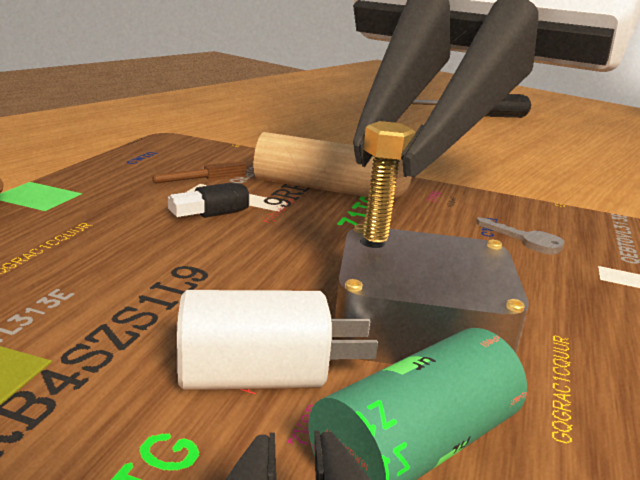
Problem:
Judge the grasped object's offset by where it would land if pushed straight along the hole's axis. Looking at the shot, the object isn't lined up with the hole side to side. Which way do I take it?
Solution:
Left
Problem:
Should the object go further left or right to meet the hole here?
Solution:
left
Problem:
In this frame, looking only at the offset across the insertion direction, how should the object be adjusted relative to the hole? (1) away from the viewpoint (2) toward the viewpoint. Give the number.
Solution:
1
